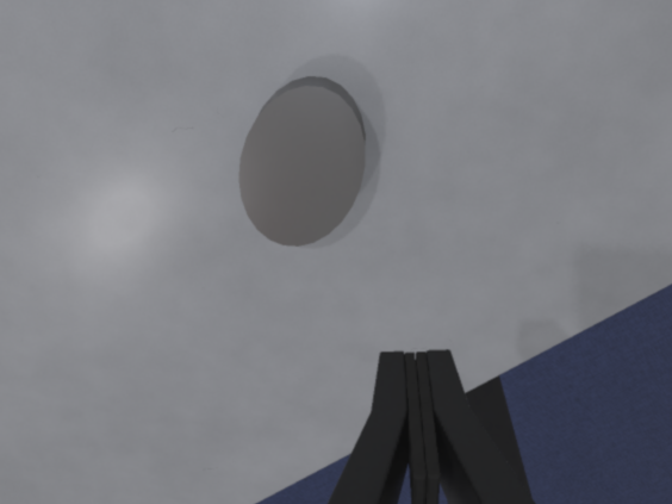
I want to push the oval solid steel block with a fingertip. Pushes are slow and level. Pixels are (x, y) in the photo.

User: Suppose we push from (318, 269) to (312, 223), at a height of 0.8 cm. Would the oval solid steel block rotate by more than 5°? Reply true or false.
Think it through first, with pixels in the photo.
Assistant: In the photo, it goes mostly up.
The center of mass is at (303, 166).
The push's line passes through the center of mass.
Pushing up, through the center of mass, slides it with almost no turn.
Answer: false
